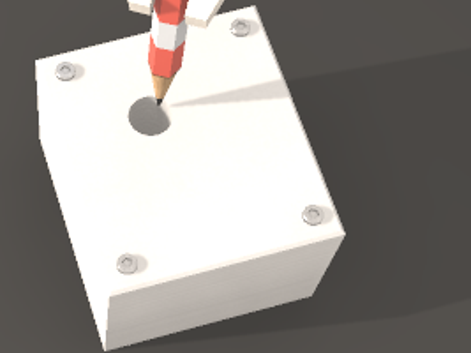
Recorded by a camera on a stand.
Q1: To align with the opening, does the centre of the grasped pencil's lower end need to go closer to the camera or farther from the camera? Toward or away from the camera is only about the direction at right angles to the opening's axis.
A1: closer
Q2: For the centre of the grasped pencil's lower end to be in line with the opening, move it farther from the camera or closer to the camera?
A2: closer
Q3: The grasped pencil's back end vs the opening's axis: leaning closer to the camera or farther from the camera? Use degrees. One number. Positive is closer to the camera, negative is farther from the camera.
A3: 0
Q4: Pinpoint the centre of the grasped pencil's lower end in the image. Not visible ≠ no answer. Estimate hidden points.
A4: [158, 104]
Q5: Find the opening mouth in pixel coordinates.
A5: [150, 115]
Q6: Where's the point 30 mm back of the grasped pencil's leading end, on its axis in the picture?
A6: [169, 26]
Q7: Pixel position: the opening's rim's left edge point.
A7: [128, 113]
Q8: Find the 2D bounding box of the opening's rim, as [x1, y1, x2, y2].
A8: [128, 96, 172, 135]
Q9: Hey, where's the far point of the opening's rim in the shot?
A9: [153, 96]
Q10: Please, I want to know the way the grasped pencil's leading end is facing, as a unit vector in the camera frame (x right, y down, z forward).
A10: [0.03, 0.34, 0.94]
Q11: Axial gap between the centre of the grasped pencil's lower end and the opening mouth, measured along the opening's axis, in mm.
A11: 1.5 mm
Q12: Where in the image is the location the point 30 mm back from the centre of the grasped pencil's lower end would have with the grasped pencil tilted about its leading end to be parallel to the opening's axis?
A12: [169, 26]
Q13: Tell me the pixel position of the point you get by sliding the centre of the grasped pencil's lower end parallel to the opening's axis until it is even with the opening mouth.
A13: [158, 107]
